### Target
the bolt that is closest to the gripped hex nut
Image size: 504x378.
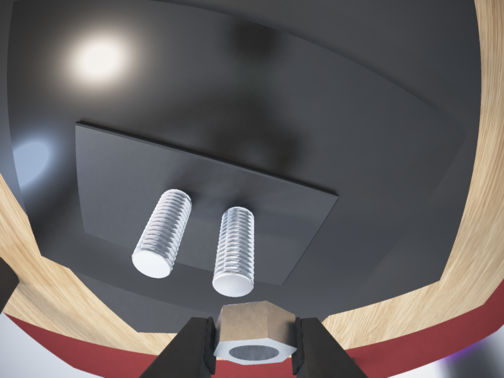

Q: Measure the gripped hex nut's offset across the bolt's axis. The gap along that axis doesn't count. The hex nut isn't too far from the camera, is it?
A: Yes, it is.
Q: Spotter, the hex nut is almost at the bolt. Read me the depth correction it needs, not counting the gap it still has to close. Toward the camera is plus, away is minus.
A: +6 mm
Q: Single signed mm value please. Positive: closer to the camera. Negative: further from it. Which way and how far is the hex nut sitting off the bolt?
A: -6
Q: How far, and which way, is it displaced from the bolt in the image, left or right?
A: 8 mm right
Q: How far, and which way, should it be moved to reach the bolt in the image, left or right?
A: 8 mm left
